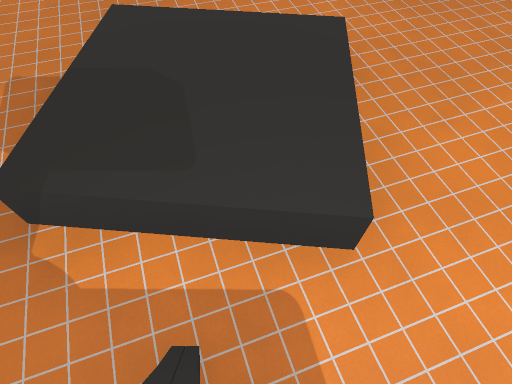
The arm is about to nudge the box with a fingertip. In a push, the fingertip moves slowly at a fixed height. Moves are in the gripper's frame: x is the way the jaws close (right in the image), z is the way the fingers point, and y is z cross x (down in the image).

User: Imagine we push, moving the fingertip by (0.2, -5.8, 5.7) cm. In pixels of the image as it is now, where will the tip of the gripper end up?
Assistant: (214, 152)

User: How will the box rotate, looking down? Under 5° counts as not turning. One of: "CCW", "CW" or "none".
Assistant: none
